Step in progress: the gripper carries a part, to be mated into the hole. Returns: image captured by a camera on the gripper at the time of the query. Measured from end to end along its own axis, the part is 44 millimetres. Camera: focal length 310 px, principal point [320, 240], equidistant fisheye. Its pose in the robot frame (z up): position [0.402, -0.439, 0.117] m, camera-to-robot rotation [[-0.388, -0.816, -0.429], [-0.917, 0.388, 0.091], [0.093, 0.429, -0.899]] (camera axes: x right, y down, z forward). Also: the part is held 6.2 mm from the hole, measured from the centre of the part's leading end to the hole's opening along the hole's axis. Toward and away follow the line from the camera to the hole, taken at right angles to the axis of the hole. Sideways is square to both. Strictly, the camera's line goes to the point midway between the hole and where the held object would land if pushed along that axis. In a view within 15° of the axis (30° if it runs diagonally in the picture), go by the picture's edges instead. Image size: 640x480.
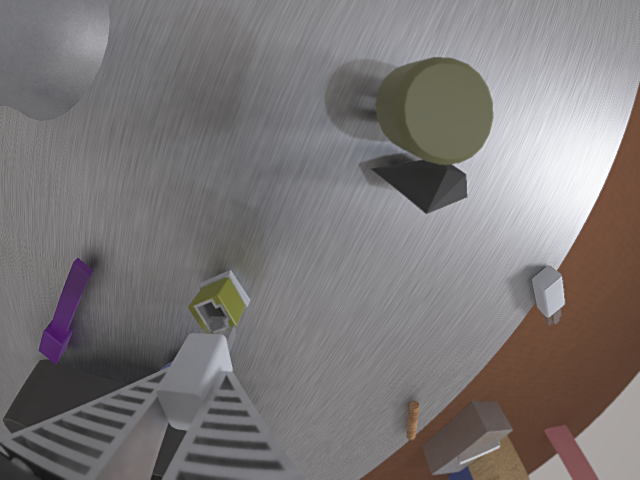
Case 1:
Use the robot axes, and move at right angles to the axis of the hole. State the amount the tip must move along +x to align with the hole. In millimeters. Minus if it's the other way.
3.6
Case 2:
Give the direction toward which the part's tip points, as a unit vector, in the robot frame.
[-0.17, 0.00, -0.99]
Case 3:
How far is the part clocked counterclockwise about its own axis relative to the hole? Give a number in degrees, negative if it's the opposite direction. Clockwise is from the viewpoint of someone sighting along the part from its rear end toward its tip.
-22
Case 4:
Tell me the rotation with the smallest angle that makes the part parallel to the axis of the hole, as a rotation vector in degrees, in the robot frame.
[0, 0, 0]
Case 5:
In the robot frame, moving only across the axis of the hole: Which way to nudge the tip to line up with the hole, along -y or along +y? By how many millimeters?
+y, 4.5 mm
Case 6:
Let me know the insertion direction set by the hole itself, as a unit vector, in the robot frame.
[-0.18, 0.00, -0.98]
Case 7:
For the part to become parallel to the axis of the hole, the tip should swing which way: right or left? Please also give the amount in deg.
0°
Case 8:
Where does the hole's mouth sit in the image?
[211, 317]
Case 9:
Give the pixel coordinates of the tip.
[221, 329]
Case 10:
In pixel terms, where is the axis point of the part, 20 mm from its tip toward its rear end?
[207, 361]
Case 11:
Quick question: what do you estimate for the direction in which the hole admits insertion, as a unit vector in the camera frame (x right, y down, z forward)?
[-0.02, -0.28, 0.96]
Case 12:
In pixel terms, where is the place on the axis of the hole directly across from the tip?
[207, 325]
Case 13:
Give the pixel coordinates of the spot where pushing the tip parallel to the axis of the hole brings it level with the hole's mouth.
[225, 321]
